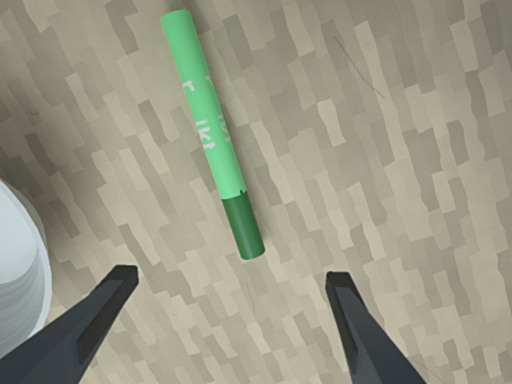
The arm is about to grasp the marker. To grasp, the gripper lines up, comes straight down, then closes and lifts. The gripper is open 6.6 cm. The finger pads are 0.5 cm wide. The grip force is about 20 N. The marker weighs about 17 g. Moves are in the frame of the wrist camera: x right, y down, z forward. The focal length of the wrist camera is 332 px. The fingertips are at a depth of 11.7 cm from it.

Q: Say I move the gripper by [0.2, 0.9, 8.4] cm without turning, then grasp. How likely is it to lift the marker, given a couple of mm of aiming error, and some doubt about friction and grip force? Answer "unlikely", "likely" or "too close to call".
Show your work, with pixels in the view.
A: Open fingertips: [190, 254] and [299, 257]
Their height above the table: 1.4 cm
Way in: clear.
The fingers overlap it by 0.2 cm from their tips.
They meet a corner or a slope.
That's too steep for friction to hold.
Answer: unlikely

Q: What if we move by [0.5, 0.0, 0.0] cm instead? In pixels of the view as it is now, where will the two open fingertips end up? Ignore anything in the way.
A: [153, 274] and [339, 280]

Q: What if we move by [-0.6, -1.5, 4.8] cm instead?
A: [161, 219] and [293, 223]
